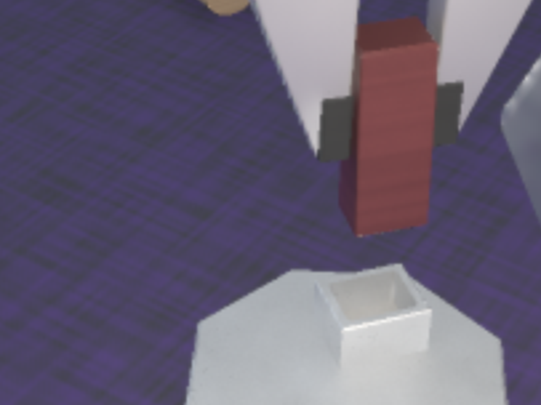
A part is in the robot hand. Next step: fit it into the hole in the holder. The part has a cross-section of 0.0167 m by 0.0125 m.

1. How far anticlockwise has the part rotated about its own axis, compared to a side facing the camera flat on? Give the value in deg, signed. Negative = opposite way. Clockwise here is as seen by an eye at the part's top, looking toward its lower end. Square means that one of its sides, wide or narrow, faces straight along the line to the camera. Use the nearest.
+21
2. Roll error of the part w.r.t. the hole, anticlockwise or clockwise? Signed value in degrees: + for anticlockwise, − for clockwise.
-4
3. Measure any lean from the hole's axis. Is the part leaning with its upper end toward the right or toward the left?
Its upper end is leaning toward the left.
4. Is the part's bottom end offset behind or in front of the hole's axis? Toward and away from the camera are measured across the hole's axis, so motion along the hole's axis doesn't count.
in front
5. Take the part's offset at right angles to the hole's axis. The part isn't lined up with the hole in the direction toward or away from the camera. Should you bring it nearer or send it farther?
Farther
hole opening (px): (372, 294)
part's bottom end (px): (382, 216)
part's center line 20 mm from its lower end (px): (385, 140)
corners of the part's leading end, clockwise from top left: (342, 208), (406, 196), (423, 225), (357, 237)
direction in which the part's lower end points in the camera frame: [0.00, 0.82, 0.57]
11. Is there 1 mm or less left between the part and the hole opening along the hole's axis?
no
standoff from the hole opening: 2.97 cm
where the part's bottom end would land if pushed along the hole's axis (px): (373, 317)
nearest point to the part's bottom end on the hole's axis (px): (381, 195)
